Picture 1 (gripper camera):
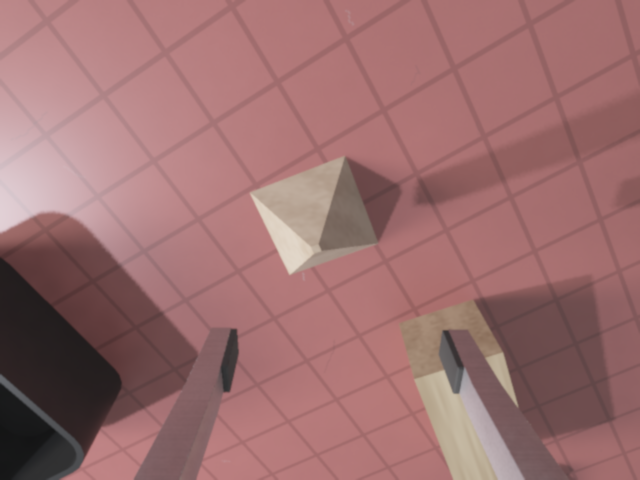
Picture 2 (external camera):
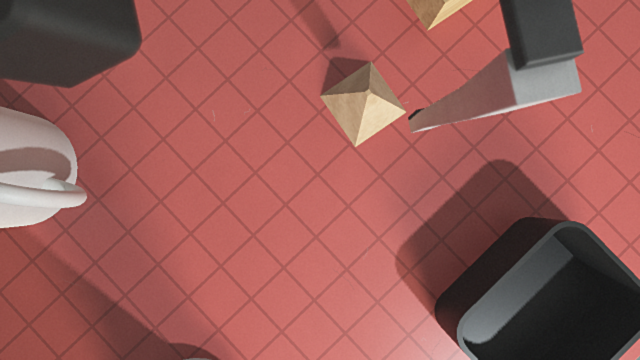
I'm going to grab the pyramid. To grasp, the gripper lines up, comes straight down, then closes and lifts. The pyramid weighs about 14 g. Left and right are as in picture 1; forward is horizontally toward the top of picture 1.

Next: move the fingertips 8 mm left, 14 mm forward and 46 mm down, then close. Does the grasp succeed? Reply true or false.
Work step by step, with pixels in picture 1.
Open fingertips: (232, 244) and (397, 246)
Their height above the table: 22 mm
Way in: clear.
The fingers overlap it by 9 mm from their tips.
They meet a corner or a slope.
That's too steep for friction to hold.
Answer: false
